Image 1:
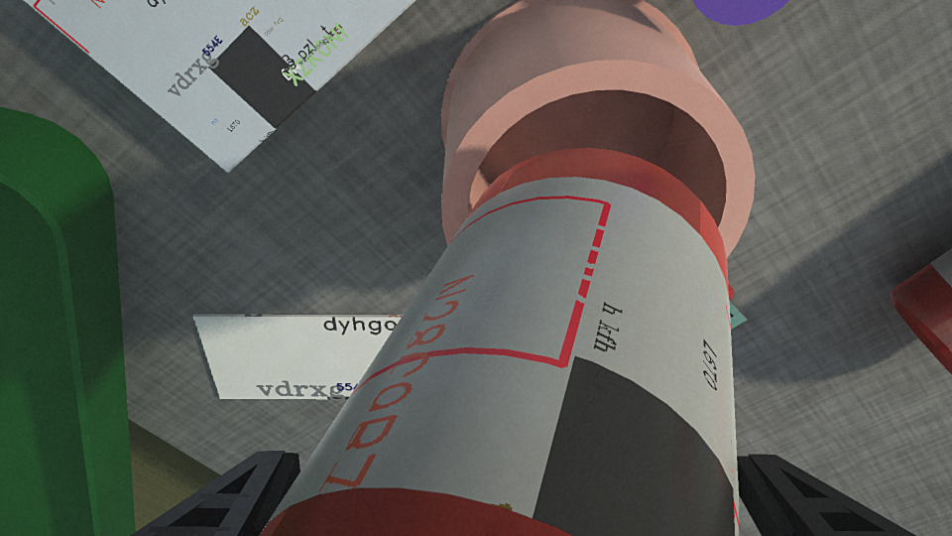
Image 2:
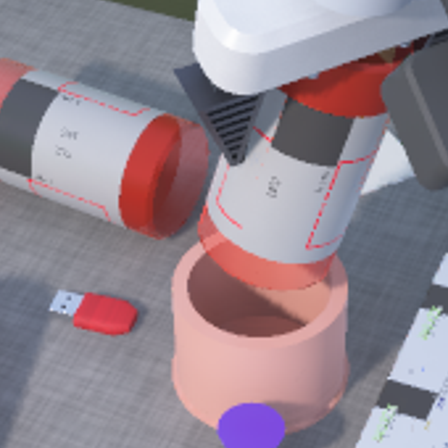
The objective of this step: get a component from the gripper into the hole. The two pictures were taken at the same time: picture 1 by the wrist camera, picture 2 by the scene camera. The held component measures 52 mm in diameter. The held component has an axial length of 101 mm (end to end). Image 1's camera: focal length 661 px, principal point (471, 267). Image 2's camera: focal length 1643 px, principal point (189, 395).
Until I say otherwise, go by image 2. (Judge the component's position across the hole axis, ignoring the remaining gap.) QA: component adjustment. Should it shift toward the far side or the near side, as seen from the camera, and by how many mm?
Near side, 4.2 mm

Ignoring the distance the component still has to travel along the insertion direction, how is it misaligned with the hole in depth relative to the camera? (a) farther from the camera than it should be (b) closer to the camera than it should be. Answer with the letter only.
a

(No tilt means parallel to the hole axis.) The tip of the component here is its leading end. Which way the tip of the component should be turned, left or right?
It should be turned to the right.

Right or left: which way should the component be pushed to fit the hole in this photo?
It should be pushed to the left.

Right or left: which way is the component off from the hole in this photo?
It's off to the right.

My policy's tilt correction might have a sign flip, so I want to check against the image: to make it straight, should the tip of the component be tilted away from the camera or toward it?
The tip should be tilted away from the camera.

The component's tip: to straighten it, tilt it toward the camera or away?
Away, by 4.6°.
